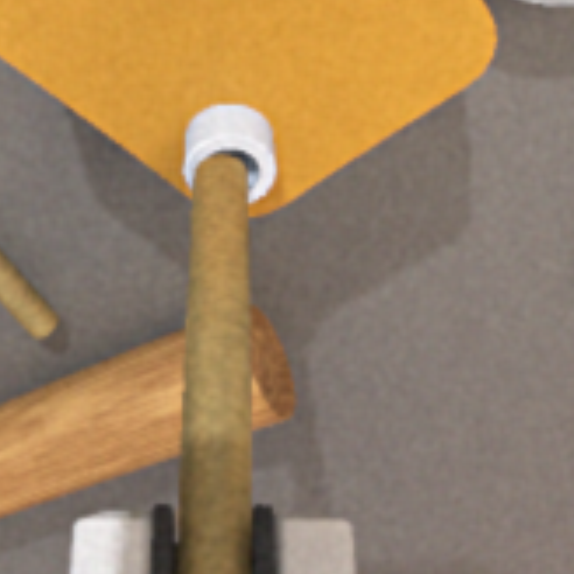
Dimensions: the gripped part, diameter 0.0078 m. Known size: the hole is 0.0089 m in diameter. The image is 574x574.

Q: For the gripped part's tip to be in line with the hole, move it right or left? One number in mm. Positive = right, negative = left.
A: 1.3
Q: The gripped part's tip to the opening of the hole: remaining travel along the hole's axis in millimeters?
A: 2.3 mm
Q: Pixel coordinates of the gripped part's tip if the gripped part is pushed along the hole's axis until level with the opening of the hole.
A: (220, 167)
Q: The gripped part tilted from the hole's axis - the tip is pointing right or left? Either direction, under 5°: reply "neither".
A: neither
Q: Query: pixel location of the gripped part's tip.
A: (220, 176)
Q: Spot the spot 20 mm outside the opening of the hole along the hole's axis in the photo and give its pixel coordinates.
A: (231, 263)
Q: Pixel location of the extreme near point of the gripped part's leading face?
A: (220, 154)
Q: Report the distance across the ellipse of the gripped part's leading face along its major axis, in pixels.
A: 55
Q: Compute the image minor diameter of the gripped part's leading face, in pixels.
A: 42
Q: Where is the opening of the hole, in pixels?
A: (230, 173)
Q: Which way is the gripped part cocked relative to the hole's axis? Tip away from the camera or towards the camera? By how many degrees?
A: 1° towards
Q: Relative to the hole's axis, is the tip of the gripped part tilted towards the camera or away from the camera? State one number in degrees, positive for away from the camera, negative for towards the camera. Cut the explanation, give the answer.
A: -1
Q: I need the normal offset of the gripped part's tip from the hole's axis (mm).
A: 1.7
